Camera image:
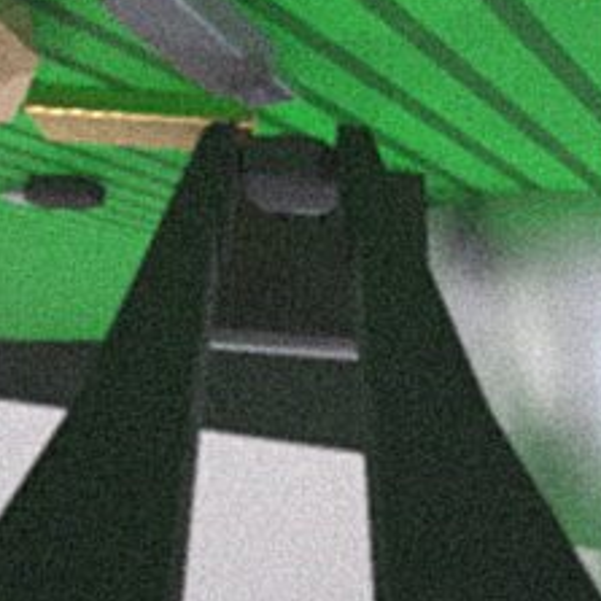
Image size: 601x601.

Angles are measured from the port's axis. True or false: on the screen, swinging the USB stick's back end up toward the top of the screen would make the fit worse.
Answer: False

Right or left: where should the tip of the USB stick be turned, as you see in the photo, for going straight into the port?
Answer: left

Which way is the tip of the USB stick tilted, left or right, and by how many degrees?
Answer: Right, 8.3 degrees

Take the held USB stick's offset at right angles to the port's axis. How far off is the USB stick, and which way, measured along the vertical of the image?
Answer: 8 mm toward the bottom

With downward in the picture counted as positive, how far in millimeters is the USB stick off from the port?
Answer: +8 mm

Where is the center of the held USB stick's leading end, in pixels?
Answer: (303, 201)

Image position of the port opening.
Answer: (302, 212)

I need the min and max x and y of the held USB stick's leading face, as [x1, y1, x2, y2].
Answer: [276, 190, 331, 211]

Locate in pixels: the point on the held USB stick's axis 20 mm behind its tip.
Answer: (291, 177)

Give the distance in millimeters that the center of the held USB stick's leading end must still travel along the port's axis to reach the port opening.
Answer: Can't tell exactly at this size: about 25 to 43 mm. A closer look would settle it.

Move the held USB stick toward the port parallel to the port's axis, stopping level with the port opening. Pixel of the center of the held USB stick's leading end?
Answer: (299, 240)

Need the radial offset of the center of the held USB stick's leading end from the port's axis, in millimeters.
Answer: 8
